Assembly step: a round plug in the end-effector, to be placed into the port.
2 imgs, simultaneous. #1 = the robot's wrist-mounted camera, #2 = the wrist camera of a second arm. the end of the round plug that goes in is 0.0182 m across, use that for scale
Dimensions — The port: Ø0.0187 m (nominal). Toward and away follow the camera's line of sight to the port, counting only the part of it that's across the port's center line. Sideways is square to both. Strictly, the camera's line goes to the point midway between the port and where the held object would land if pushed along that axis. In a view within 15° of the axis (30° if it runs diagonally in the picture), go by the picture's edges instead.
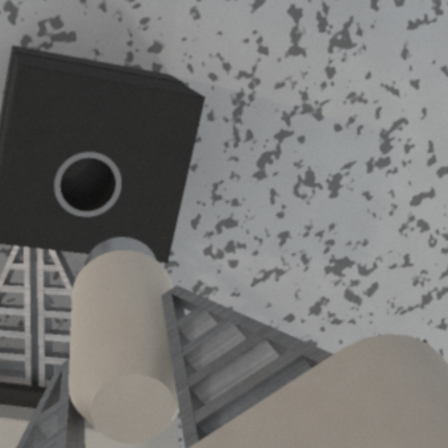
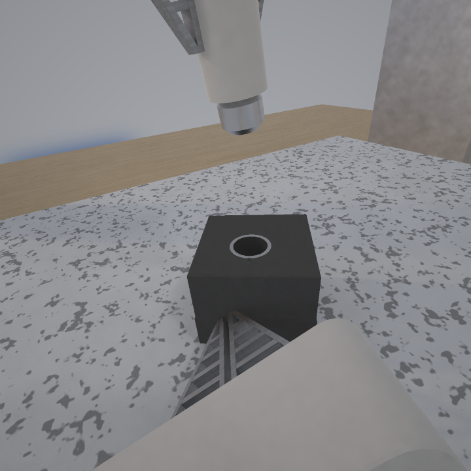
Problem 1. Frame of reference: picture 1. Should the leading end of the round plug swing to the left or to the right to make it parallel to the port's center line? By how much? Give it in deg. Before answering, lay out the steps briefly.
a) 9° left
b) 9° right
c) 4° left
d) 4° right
Leading end at (120, 264)
50 mm back along its center line: (132, 402)
If it were straight, that would be at (169, 376)
The difference has a component of 45.6 px to the left
At about 5.56 px/mm, that's 45.6 / 5.56 = 8.2 mm
Its tail end leans asin(8.2 / 50) = 9° that way, so its leading end points to the right
Answer: a
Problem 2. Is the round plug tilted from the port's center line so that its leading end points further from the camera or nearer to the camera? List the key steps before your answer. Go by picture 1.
Leading end at (120, 264)
50 mm back along its center line: (132, 402)
If it were straight, that would be at (169, 376)
The difference has a component of 9.6 px further from the camera
At about 4.74 px/mm, that's 9.6 / 4.74 = 2.0 mm
Its tail end leans asin(2.0 / 50) = 2° that way, so its leading end points nearer to the camera
Answer: Nearer
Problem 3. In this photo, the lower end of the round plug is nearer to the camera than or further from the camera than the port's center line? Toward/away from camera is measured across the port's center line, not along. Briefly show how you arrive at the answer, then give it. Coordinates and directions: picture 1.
Picture 1: leading end at (120, 264), port at (88, 184)
Picture 2: leading end at (244, 129), port at (250, 245)
Let g be the gap along the axis, d the offset away from picture 1's camera, and s the offset to the right in picture 1
s ≈ -1.0 mm
In picture 1 it looks 21.5 mm out along the axis: 0.32 g + 0.95 d + 0.01 s = 21.5
In picture 2 it looks 48.9 mm out along the axis: 0.82 g - 0.49 d + 0.28 s = 48.9
Solving: g = 61.2 mm, d = 2.0 mm
Answer: Further
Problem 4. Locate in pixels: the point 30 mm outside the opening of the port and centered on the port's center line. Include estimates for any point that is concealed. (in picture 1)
(102, 215)
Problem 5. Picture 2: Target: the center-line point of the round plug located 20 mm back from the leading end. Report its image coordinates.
(234, 76)
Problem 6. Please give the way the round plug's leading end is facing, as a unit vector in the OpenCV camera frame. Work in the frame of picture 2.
[0.20, 0.76, 0.62]
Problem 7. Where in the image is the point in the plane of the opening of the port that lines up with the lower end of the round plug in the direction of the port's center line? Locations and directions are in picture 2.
(250, 248)
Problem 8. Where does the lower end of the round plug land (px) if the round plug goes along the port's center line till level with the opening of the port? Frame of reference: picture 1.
(87, 191)
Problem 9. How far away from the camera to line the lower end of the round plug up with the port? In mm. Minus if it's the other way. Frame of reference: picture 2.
2.2
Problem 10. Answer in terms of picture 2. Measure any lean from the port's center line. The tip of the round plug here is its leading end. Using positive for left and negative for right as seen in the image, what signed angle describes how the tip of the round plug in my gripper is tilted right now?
-7°
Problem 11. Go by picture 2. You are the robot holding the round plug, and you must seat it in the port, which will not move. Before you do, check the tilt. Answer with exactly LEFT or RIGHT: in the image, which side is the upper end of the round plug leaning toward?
LEFT
